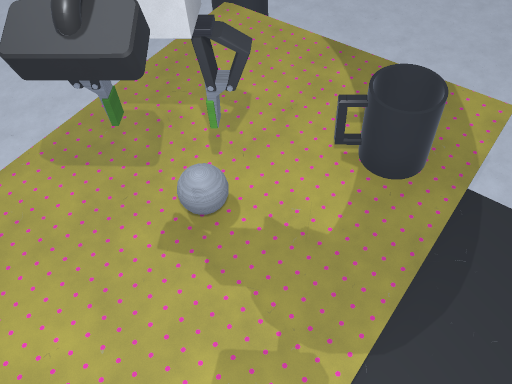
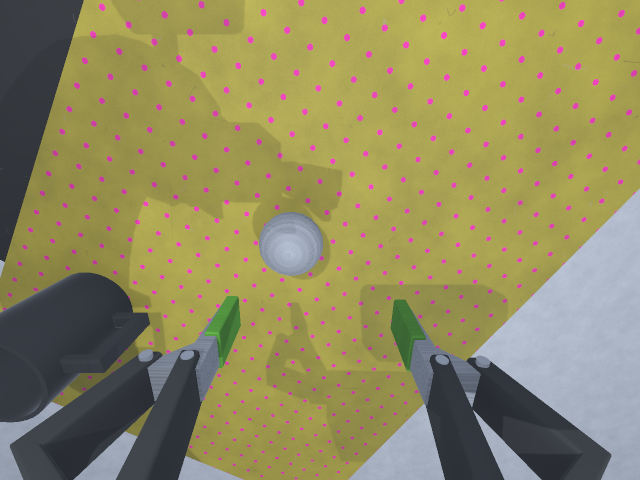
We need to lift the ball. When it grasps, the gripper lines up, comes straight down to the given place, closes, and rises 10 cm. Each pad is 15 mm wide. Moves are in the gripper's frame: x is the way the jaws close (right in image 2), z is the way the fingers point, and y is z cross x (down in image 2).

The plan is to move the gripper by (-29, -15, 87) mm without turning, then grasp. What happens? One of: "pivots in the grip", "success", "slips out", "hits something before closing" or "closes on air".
success
